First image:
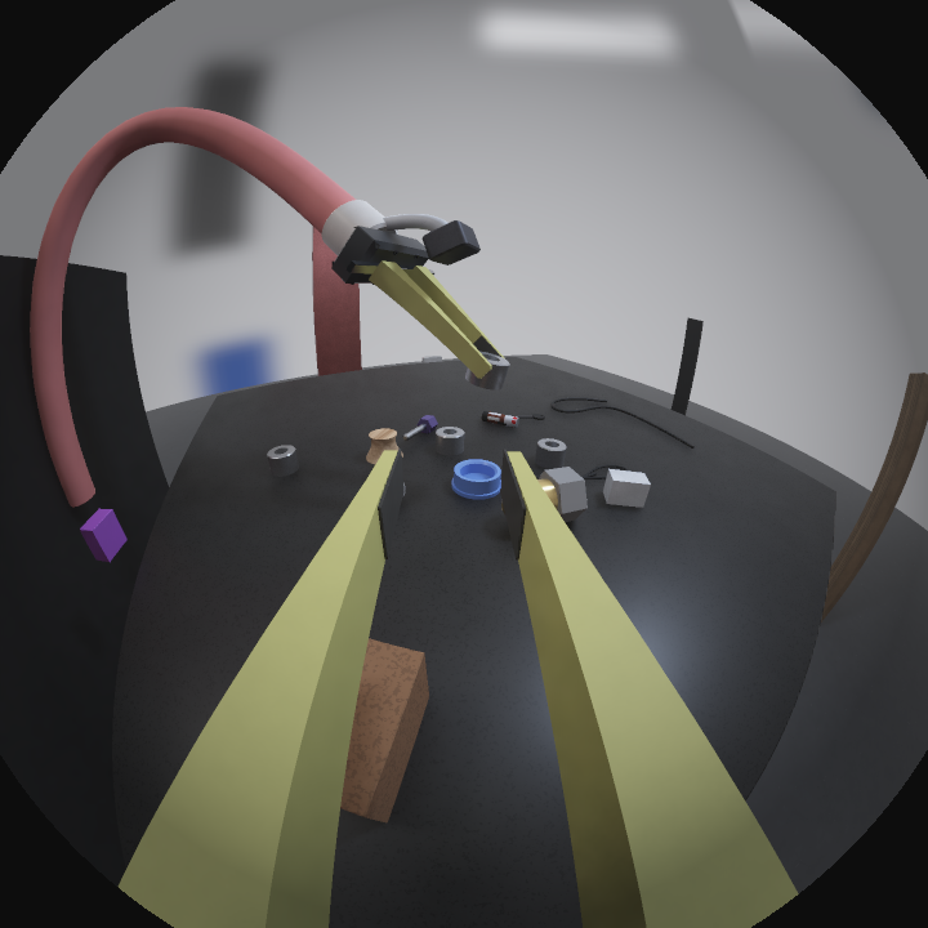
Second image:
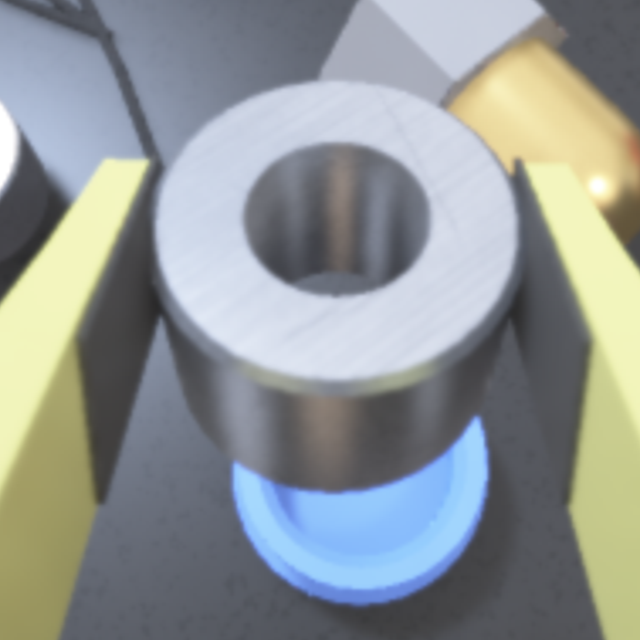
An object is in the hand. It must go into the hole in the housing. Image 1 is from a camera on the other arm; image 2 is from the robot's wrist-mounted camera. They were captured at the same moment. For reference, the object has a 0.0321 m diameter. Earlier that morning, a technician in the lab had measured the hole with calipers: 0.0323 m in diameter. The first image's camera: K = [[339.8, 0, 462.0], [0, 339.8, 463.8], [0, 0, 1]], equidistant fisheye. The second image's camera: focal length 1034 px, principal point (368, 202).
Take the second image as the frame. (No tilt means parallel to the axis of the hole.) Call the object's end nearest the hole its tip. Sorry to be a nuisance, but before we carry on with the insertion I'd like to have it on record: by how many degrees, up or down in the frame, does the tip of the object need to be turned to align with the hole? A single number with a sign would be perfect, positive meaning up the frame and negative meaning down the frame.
+13°

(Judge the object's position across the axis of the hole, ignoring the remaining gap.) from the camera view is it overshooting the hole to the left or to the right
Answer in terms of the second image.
to the left

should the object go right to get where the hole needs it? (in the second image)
yes

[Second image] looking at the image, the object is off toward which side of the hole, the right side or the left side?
the left side
